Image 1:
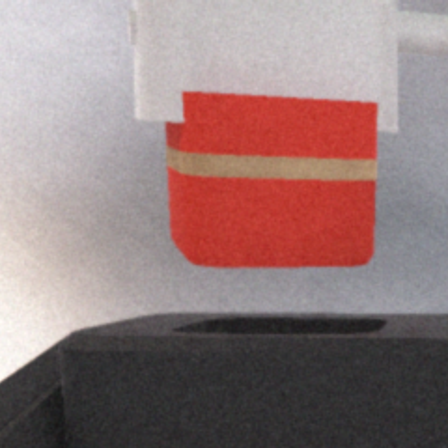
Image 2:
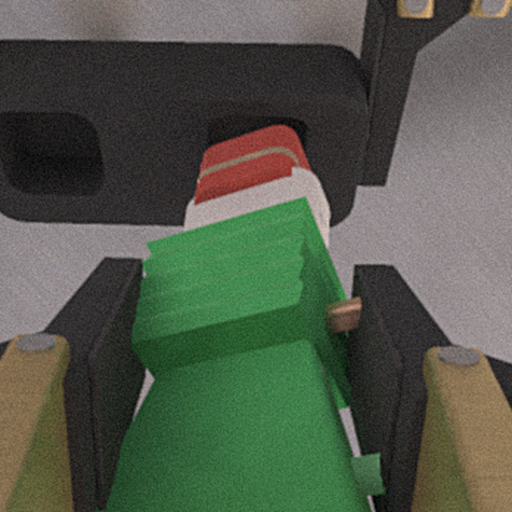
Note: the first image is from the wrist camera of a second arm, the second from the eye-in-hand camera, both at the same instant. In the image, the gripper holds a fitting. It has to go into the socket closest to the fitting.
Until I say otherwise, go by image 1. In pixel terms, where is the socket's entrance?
(286, 325)

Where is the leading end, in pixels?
(269, 253)

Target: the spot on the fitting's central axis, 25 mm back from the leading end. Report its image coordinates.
(267, 23)

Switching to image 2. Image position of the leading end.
(261, 174)

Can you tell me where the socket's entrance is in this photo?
(256, 160)

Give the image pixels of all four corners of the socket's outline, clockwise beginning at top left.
(202, 115), (314, 117), (304, 201), (205, 198)

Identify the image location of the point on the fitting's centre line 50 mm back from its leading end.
(244, 338)

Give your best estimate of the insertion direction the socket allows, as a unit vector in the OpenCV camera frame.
[0.05, -0.80, 0.59]

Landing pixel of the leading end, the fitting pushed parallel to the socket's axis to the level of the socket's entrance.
(261, 148)

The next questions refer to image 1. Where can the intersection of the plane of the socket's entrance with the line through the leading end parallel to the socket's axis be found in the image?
(272, 327)

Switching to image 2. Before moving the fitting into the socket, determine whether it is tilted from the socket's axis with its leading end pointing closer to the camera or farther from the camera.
Farther

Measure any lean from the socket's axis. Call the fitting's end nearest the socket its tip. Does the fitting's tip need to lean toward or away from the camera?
It needs to lean toward the camera.

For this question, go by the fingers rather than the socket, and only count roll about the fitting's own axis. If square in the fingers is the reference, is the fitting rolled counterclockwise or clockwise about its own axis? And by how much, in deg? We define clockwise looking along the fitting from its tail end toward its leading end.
Counterclockwise, 23°

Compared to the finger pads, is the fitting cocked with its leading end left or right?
Right

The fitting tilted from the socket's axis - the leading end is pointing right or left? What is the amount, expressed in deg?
Right, 3°

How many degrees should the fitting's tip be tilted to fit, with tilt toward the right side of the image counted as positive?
-3°

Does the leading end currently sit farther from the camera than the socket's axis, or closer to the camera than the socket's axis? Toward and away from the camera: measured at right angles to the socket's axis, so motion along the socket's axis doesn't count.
Closer

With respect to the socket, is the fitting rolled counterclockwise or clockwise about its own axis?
Counterclockwise

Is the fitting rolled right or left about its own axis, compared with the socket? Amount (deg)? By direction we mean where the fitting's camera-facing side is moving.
Left, 23°
